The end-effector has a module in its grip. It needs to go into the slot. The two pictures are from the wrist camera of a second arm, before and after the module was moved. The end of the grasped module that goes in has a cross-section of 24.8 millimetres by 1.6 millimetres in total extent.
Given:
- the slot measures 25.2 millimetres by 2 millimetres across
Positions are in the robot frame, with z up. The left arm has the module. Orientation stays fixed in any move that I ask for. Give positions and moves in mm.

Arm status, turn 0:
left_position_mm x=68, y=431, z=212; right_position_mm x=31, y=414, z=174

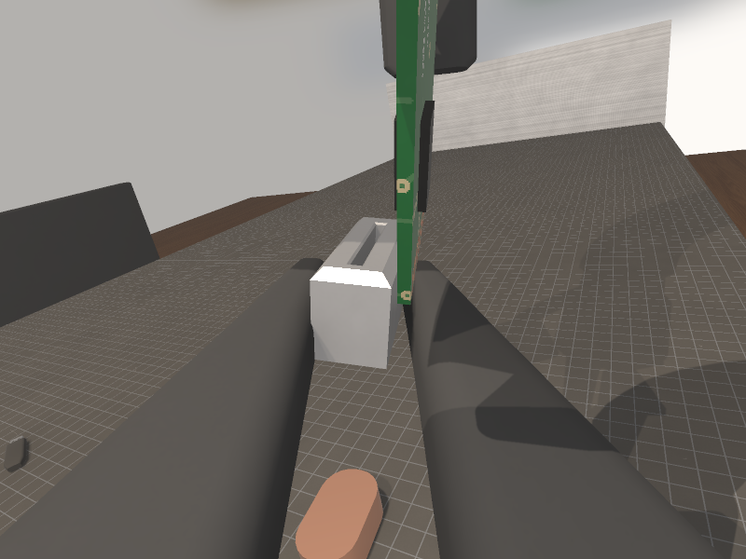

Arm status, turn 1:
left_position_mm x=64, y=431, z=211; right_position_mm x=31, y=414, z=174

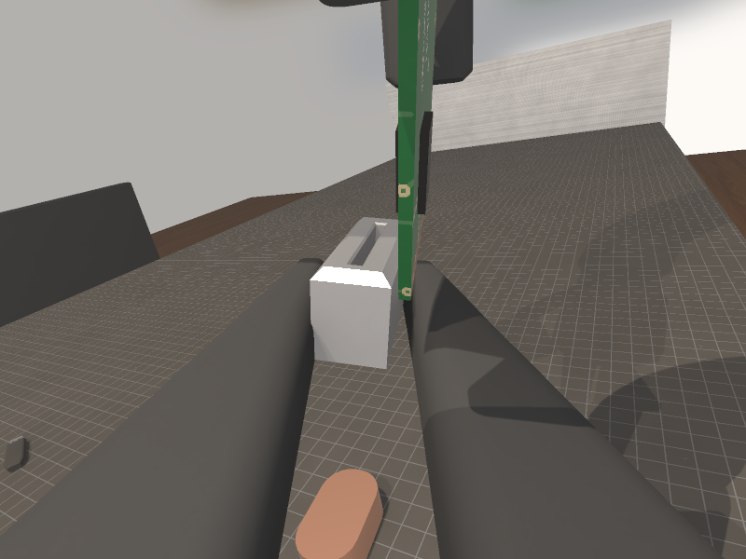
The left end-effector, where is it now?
x=64, y=431, z=211
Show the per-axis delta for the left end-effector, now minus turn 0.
x=-4, y=0, z=-1
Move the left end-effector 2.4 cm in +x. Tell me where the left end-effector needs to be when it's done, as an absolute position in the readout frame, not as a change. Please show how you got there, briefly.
Now at x=64, y=431, z=211
Move by x=24, y=0, z=0
x: 64 + 24 = 88
y: 431 + 0 = 431
z: 211 + 0 = 211
Final answer: x=88, y=431, z=211
